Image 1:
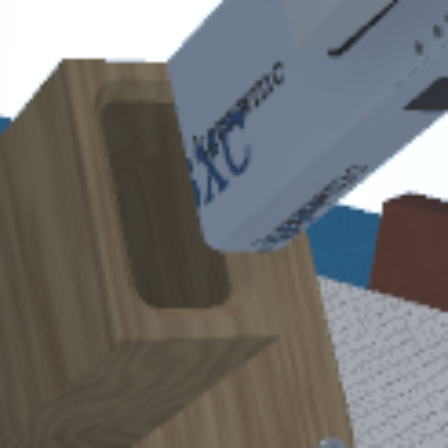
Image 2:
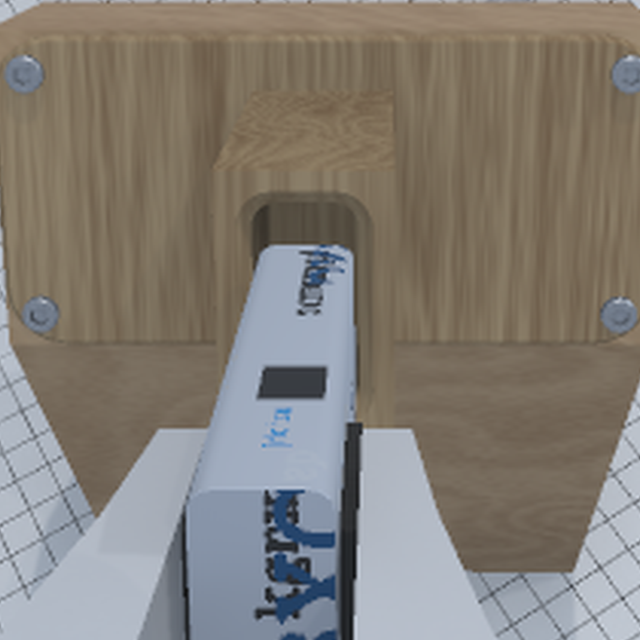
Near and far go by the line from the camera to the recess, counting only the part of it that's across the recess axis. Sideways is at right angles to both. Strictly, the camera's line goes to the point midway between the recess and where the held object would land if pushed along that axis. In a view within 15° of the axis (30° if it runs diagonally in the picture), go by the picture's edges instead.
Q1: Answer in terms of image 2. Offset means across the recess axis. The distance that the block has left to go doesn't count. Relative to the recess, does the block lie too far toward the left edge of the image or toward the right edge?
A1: It lies too far toward the right edge.
